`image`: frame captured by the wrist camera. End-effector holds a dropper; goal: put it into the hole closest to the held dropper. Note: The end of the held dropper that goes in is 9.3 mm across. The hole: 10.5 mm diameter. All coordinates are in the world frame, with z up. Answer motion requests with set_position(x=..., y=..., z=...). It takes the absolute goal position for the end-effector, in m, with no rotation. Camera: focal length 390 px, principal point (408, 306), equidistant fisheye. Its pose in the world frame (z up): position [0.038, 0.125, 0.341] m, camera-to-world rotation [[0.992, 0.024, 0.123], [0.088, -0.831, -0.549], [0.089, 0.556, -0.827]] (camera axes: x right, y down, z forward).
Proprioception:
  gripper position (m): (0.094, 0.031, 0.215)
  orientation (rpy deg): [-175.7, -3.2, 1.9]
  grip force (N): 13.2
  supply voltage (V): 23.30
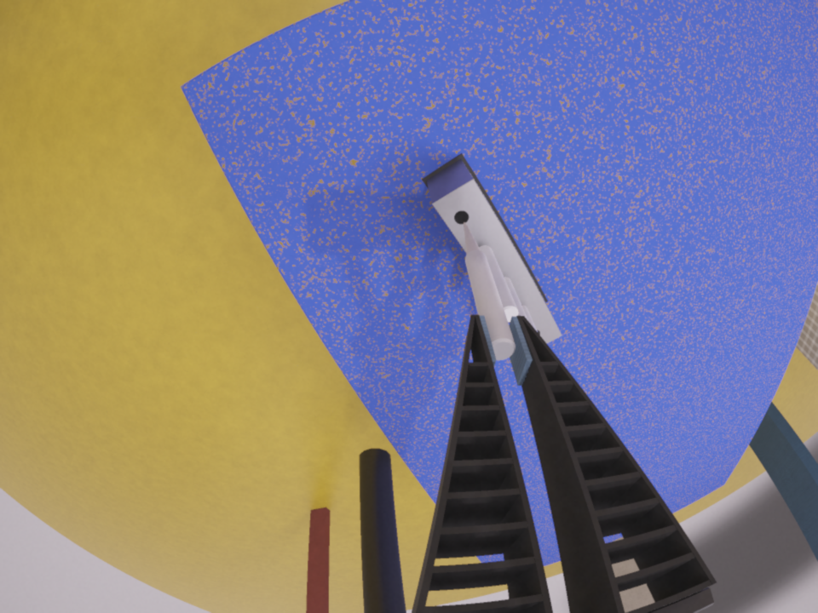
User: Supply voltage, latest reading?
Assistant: 23.30 V
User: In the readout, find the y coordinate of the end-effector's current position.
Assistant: 0.031 m
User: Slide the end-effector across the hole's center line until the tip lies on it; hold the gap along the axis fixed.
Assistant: set_position(x=0.094, y=0.030, z=0.215)
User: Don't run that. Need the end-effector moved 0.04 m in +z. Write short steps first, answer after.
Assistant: Now at (0.094, 0.031, 0.215)
Move by (0.000, 0.000, 0.040)
x: 0.094 + 0.000 = 0.094
y: 0.031 + 0.000 = 0.031
z: 0.215 + 0.040 = 0.255
Answer: set_position(x=0.094, y=0.031, z=0.255)
